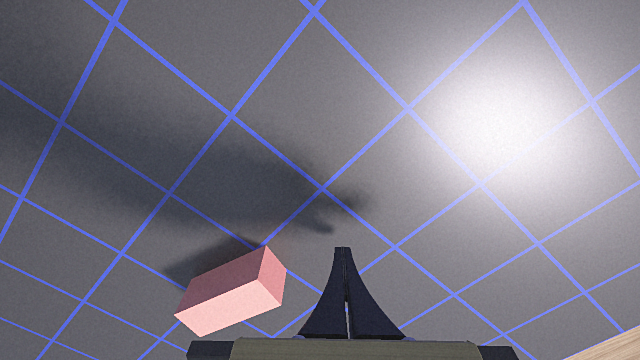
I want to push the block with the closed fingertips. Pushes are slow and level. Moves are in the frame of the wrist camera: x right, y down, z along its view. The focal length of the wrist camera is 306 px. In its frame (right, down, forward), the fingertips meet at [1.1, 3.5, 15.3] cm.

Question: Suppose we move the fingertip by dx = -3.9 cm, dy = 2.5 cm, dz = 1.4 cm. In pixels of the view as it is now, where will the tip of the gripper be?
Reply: [268, 290]

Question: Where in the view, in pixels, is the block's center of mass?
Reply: [233, 291]

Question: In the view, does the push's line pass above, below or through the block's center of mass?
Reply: Below it

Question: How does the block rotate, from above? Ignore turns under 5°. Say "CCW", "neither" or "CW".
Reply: CW

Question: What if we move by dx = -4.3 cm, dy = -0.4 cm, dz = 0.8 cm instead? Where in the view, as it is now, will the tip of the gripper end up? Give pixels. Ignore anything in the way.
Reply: [258, 239]
